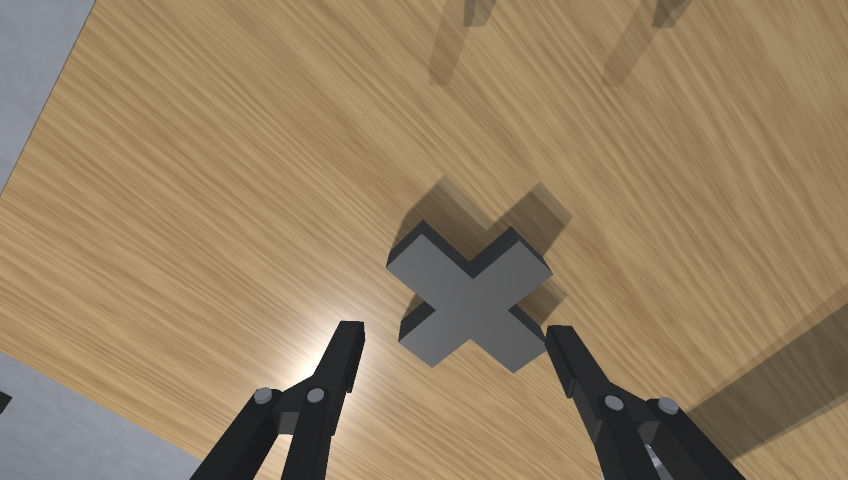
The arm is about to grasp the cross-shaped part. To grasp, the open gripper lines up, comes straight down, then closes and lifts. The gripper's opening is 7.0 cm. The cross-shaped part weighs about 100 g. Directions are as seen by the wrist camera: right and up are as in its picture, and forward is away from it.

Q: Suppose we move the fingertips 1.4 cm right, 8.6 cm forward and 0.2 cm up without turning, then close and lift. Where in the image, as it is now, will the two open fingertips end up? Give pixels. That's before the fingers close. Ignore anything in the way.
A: [409, 292] and [519, 294]

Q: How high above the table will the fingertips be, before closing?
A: 0.6 cm

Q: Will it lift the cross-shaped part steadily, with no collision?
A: Yes
